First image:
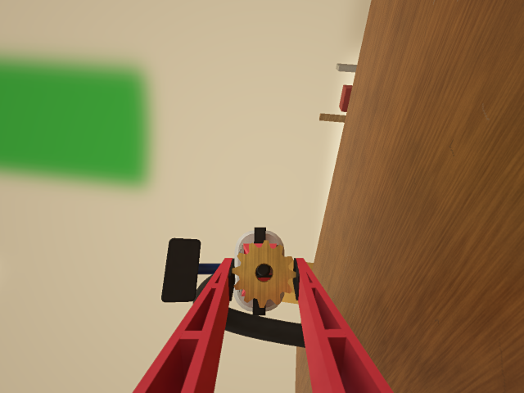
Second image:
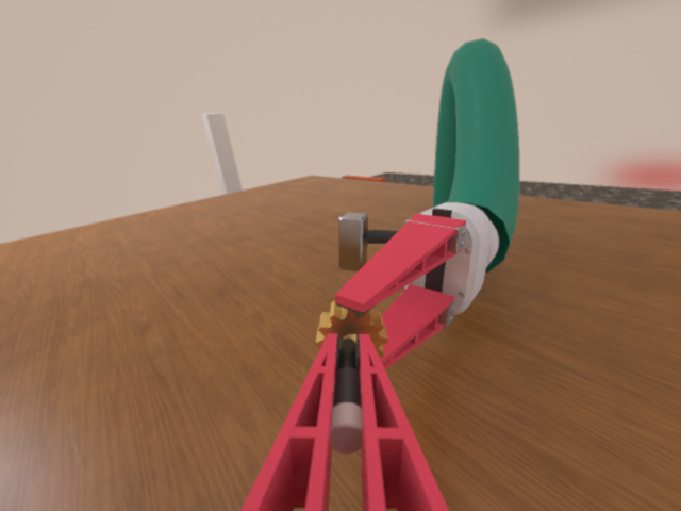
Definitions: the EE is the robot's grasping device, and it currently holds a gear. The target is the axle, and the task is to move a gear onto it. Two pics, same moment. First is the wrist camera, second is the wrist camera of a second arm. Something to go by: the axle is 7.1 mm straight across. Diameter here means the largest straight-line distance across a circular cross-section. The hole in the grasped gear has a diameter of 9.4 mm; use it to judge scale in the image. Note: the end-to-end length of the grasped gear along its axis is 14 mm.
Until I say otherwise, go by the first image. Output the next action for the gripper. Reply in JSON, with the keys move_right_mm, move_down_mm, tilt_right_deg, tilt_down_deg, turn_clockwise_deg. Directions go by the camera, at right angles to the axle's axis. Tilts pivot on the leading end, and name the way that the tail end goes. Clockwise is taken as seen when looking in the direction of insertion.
{"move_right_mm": -0.8, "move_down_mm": -1.7, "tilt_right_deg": 2, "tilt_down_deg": 1, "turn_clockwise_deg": 0}
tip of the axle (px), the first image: [262, 269]
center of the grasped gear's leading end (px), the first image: [264, 272]
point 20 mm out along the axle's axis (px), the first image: [263, 269]
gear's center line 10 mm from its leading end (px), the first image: [264, 272]
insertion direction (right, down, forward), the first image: [-0.06, 0.29, 0.95]
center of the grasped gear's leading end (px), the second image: [351, 342]
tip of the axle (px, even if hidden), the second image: [348, 343]
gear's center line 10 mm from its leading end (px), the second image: [351, 330]
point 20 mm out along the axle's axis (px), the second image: [348, 321]
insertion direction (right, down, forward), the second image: [0.01, 0.30, -0.95]
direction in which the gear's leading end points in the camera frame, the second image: [0.02, 0.33, -0.94]
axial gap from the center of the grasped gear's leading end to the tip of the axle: 2.0 mm
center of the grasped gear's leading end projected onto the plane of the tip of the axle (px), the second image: [351, 345]
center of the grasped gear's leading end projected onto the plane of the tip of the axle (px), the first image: [264, 272]
